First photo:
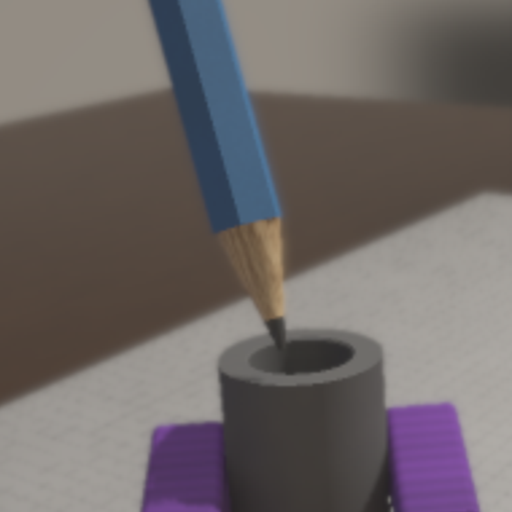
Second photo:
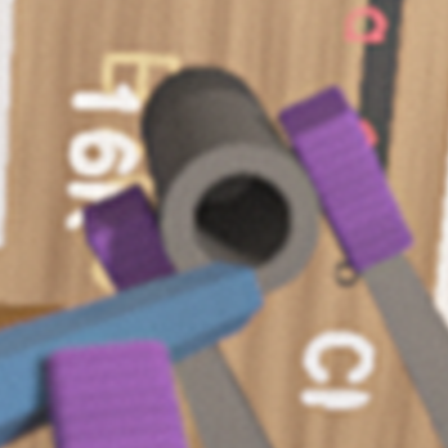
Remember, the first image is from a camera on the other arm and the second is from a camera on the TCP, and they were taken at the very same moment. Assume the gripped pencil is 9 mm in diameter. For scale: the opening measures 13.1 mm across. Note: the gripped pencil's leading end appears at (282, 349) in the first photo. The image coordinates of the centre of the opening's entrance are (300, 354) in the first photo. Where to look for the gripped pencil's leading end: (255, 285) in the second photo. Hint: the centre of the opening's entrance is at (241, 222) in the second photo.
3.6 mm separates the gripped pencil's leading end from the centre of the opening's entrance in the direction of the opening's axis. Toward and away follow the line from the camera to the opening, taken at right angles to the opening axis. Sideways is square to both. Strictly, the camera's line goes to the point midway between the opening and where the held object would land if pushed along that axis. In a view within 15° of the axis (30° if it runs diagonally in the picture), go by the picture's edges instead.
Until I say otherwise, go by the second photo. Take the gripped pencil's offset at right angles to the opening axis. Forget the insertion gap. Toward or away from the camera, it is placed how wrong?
Too far away from the camera
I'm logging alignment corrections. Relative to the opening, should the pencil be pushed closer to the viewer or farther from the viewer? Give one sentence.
It should be pushed closer to the viewer.
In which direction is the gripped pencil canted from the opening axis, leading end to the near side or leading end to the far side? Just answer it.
Far side
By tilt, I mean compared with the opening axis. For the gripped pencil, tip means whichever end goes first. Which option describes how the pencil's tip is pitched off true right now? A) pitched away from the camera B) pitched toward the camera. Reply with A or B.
A
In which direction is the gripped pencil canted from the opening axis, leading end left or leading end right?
Right
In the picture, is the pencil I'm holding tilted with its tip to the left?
No
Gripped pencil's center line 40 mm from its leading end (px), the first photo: (190, 20)
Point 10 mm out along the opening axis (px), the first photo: (295, 278)
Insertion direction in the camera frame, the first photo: [0.04, 0.94, 0.33]
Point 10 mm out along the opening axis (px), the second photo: (249, 241)
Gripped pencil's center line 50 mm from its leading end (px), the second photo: (153, 326)
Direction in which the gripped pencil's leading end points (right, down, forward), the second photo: [0.26, -0.06, 0.96]
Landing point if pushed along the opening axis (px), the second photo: (252, 278)
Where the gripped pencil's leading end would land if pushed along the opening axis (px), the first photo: (284, 377)
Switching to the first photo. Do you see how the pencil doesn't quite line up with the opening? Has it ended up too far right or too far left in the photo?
It's ended up too far left.
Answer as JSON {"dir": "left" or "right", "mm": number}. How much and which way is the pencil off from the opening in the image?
{"dir": "left", "mm": 2.2}
